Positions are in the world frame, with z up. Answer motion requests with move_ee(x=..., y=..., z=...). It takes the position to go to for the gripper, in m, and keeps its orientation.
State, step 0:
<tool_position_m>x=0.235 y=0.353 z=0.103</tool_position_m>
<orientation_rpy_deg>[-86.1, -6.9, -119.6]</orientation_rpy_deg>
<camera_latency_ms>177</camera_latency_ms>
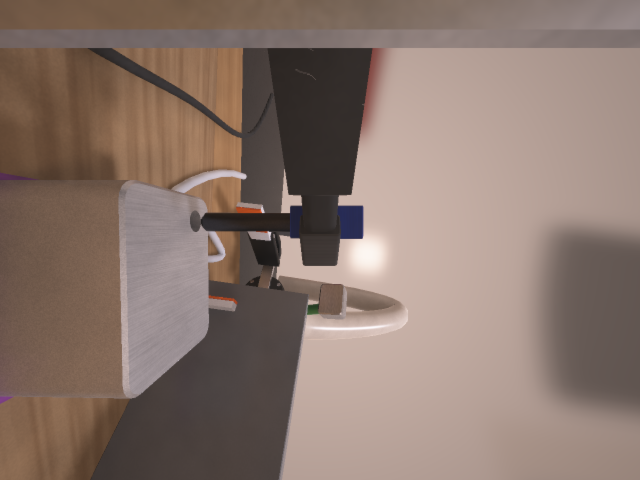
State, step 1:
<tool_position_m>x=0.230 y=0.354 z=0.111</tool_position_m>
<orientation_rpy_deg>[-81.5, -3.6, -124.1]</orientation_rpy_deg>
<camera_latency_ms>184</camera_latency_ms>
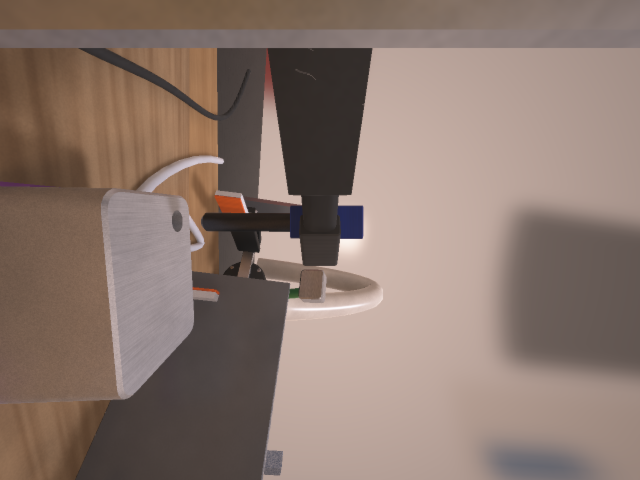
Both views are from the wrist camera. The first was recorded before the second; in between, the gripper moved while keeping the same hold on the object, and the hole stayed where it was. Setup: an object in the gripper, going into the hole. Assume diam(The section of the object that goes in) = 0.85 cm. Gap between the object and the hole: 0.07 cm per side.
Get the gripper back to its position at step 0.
move_ee(x=0.235, y=0.353, z=0.103)
